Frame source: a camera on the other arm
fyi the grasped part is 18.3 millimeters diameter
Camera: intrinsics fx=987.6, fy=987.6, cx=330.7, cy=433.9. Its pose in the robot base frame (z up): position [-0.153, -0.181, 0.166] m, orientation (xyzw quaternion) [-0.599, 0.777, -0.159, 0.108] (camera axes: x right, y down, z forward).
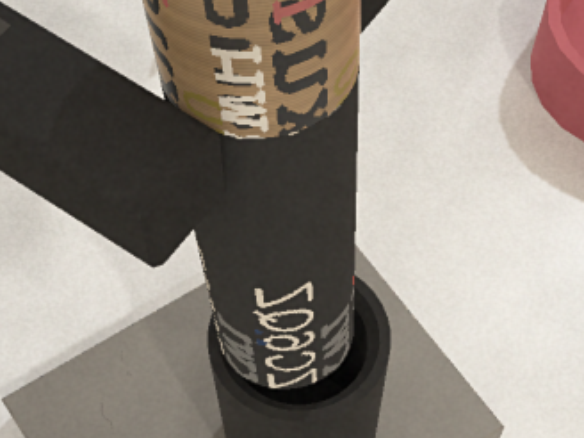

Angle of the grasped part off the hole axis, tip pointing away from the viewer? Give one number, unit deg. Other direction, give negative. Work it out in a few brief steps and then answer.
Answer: Tip at [286, 330]
50 mm back along its center line: [257, 45]
If it were straight, that would be at [275, 62]
The difference has a component of 17.7 px away from the viewer
At about 8.79 px/mm, that's 17.7 / 8.79 = 2.0 mm
Its top leans asin(2.0 / 50) = 2° that way, so its tip points toward the viewer
Answer: -2
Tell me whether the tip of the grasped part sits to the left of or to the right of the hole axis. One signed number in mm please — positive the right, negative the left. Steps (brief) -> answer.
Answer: Tip at [286, 330], hole at [299, 337]
Gap along the axis ≈ 2.6 mm
Pushed straight in, it lands at [286, 338]
Its miss has a component of 13.2 px to the left
Scale that way ≈ 7.25 px/mm
Offset = 13.2 / 7.25 = 1.8 mm
Answer: -1.8
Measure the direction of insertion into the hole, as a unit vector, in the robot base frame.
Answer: [0.00, 0.00, -1.00]
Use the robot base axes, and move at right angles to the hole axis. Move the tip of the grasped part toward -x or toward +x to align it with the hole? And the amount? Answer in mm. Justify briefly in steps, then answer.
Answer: Move to the right ≈ 1.8 mm, along [-0.22, -0.98, 0.00]
Move away from the viewer ≈ 0.2 mm, along [0.98, -0.22, 0.00]
x: 1.8 × -0.22 + 0.2 × 0.98 = -0.2 mm
Answer: -x, 0.2 mm
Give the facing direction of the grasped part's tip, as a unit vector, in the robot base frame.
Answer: [-0.05, -0.02, -1.00]
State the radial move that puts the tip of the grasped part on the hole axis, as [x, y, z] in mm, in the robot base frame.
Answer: [-0.2, -1.8, 0.0]
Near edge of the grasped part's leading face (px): [287, 390]
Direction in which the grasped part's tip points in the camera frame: [0.01, 0.41, 0.91]
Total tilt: 3°
